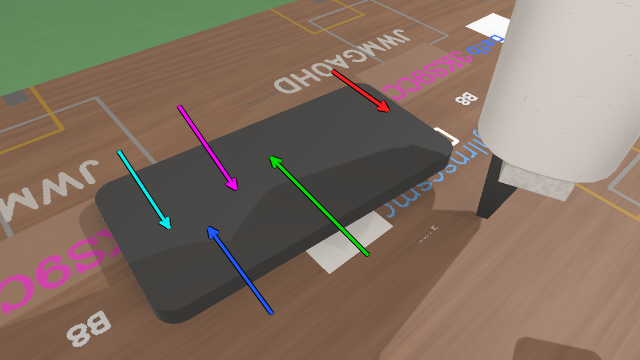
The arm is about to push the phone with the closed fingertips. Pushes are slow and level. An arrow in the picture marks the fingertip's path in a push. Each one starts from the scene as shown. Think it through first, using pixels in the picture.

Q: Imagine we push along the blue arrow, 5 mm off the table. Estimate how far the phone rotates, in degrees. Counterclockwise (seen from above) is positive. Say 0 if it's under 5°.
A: Center of mass: [288, 174]
Path: [271, 312] to [209, 228]
Looking along the push, its line passes 44 mm left of the center of mass.
Pushing on the left turns it clockwise.
Answer: -19

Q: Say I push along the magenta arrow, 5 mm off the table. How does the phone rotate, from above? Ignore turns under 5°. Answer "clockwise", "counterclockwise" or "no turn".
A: Center of mass: [288, 174]
Path: [179, 106] to [235, 188]
Looking along the push, its line passes 25 mm right of the center of mass.
Pushing on the right turns it counterclockwise.
Answer: counterclockwise

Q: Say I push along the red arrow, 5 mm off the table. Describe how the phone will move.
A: Center of mass: [288, 174]
Path: [333, 71] to [387, 109]
Looking along the push, its line passes 73 mm left of the center of mass.
Pushing on the left turns it clockwise.
Answer: It slides, and turns clockwise by about 15° (seen from above).
